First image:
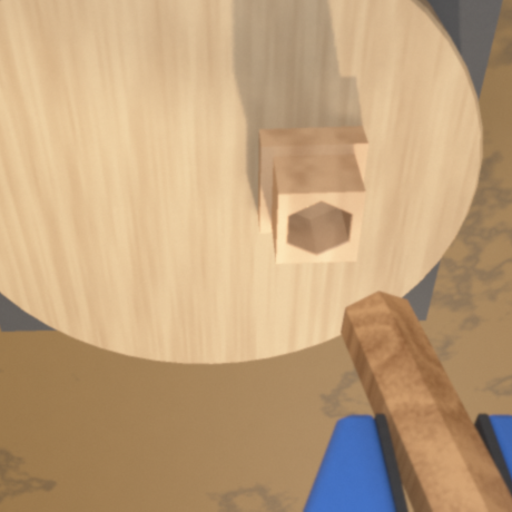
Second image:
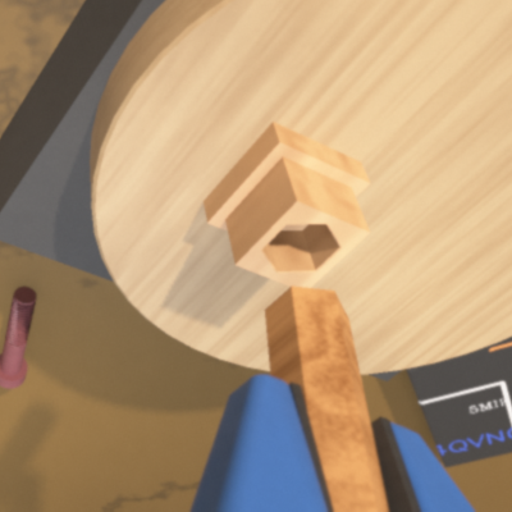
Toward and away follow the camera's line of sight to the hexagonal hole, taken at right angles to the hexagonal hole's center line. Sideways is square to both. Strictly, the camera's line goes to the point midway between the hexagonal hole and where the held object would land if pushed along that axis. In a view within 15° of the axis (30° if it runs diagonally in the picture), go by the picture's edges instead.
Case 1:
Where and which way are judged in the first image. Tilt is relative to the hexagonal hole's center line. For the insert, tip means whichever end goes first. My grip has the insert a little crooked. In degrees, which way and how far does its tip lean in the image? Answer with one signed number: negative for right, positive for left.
9°

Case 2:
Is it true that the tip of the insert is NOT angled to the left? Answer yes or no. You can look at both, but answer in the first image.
no

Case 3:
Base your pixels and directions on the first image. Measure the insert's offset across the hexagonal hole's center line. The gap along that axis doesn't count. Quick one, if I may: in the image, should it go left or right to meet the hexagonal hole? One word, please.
left

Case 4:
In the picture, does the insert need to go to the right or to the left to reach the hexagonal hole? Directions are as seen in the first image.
It needs to go to the left.

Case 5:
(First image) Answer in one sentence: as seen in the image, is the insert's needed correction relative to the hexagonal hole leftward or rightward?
Its needed correction is leftward.

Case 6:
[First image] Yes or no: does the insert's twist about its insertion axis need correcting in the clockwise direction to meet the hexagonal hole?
No

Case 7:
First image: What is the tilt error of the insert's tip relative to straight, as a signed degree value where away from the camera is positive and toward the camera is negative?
-3°

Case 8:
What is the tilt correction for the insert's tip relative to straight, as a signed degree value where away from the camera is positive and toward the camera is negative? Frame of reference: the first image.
+3°

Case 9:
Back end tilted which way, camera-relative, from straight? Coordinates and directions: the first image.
Away from the camera.

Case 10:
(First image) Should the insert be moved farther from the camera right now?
No

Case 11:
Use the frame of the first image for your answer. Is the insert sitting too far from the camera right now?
Yes

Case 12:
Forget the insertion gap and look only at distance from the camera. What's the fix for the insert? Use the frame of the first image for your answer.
Move it toward the camera.
